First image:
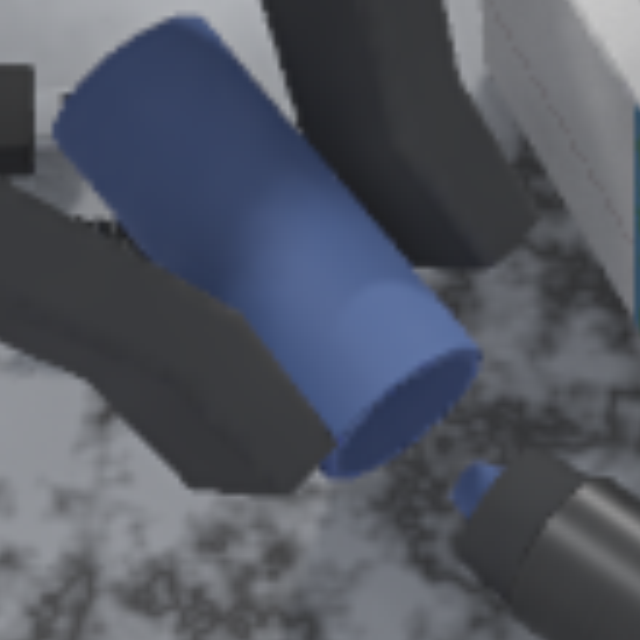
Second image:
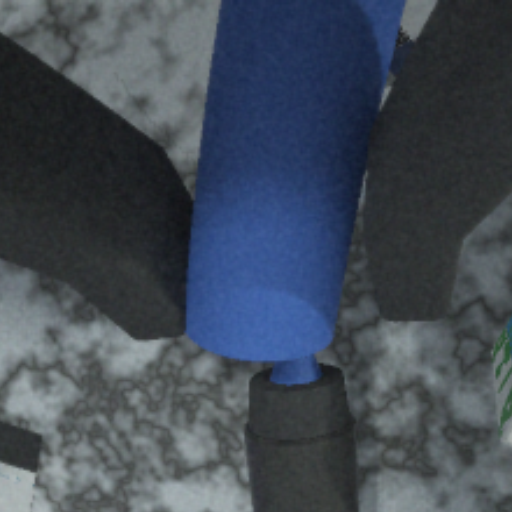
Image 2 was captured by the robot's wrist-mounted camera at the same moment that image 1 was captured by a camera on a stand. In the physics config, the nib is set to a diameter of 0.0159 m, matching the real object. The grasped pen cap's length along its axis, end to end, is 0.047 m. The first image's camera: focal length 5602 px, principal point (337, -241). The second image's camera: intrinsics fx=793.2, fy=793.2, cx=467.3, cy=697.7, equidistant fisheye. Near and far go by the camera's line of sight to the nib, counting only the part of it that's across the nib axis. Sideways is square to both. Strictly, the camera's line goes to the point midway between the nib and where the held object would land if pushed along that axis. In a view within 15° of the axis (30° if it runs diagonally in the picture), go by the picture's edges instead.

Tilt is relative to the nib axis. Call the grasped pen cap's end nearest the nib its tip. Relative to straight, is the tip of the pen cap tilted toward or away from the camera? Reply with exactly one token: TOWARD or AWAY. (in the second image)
AWAY
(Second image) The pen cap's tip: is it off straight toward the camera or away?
Away, by 12°.
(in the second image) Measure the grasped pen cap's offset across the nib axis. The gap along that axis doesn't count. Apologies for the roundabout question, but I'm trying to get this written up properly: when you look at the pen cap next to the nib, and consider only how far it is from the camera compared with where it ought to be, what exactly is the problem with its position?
It's too close to the camera
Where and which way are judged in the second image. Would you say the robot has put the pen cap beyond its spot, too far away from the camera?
No
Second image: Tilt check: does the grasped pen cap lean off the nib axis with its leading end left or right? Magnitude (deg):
left, 10 degrees
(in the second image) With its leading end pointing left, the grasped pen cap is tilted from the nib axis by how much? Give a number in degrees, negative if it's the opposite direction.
10
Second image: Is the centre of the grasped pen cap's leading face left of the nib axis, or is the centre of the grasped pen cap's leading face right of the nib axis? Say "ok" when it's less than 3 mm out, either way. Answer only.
left
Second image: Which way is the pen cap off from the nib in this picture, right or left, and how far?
Left, 4.9 mm
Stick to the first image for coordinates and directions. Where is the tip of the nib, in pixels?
(466, 481)
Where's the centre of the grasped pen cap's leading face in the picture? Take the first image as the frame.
(404, 415)
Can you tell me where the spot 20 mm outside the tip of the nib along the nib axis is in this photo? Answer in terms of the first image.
(319, 378)
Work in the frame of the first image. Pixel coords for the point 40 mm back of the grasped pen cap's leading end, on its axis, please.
(172, 132)
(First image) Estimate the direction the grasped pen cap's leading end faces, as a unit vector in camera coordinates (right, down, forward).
[0.61, 0.70, -0.38]
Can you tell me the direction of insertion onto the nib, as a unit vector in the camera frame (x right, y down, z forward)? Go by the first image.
[0.76, 0.49, -0.43]
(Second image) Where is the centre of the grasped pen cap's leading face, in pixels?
(259, 328)
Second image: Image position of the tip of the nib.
(294, 346)
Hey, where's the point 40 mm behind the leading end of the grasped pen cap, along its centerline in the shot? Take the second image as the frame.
(305, 38)
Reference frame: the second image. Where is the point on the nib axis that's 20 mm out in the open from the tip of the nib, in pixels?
(288, 216)
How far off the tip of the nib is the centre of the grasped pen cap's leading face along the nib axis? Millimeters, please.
5.7 mm
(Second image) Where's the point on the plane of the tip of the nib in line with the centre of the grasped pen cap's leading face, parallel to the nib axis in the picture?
(262, 367)
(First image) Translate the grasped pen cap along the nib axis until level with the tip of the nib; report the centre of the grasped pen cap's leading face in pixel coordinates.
(447, 445)
